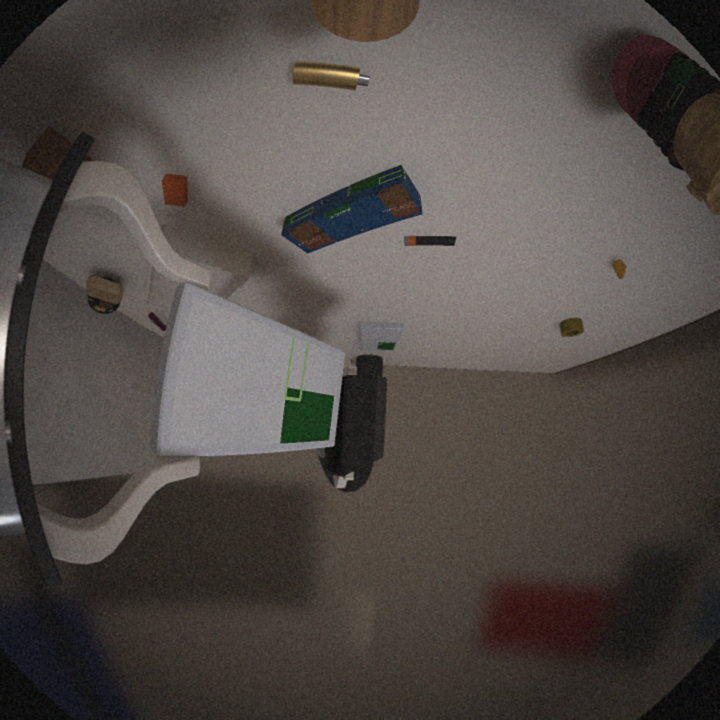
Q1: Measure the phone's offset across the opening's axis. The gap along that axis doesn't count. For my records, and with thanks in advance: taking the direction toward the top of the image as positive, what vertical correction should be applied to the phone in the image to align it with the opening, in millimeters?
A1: -20.6 mm
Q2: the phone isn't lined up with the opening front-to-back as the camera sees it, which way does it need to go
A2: back, away from the camera
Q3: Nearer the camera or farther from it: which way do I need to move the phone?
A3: Farther from it.
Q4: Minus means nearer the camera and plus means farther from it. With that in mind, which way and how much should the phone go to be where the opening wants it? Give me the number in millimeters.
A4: +6.4 mm
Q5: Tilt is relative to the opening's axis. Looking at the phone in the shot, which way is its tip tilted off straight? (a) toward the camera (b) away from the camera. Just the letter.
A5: b
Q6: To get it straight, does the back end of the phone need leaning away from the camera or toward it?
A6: Away from the camera
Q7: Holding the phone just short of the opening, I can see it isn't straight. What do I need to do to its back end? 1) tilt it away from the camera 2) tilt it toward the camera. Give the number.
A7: 1
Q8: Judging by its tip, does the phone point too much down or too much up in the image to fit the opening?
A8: down
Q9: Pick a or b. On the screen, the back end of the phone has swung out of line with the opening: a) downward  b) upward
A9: b
